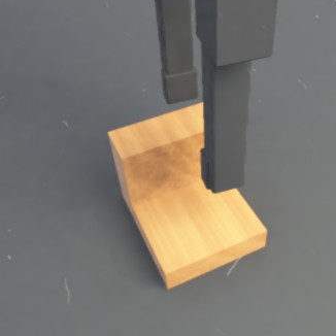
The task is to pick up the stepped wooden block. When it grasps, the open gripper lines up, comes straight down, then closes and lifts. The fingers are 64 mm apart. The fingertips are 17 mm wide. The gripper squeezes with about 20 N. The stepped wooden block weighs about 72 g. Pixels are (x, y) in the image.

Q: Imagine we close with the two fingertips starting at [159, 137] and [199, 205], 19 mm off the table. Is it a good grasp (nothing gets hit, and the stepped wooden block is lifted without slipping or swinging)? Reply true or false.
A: true
